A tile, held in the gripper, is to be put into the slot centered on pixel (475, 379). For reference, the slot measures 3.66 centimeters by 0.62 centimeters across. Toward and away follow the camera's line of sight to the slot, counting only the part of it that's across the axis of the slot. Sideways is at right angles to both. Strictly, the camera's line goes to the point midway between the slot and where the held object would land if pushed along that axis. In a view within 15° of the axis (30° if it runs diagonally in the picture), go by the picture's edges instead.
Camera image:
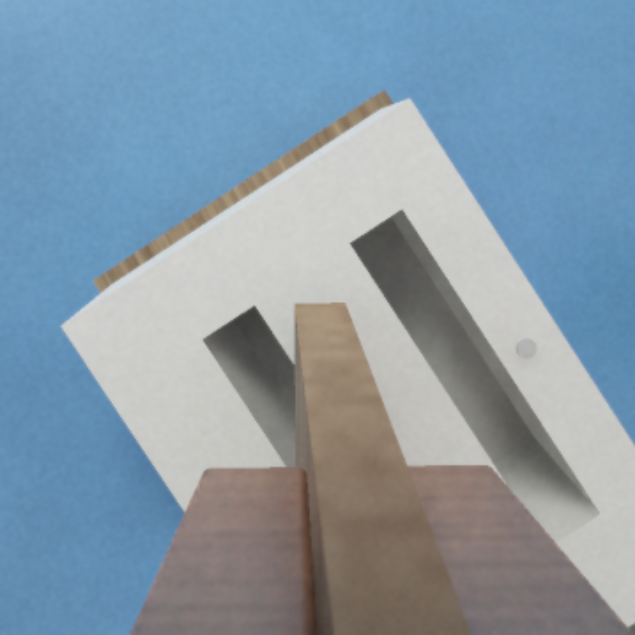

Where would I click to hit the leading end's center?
[320, 478]
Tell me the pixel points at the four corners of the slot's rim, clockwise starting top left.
[349, 243], [402, 208], [600, 514], [548, 548]
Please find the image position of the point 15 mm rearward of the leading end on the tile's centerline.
[335, 590]
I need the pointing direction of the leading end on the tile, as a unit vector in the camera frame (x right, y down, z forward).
[-0.03, -0.08, 1.00]
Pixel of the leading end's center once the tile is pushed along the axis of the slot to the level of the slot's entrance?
[319, 472]
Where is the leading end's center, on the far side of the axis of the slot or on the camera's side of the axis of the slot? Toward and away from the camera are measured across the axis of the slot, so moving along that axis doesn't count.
Far side
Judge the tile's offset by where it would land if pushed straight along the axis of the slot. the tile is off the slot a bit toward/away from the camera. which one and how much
away, 3 mm
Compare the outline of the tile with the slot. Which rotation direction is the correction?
Counterclockwise
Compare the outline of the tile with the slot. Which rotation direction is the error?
Clockwise
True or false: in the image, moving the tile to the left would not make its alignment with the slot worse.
False
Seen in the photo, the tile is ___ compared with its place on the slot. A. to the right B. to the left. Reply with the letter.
B
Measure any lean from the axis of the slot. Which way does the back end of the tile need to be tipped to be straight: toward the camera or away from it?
The back end needs to be tipped toward the camera.
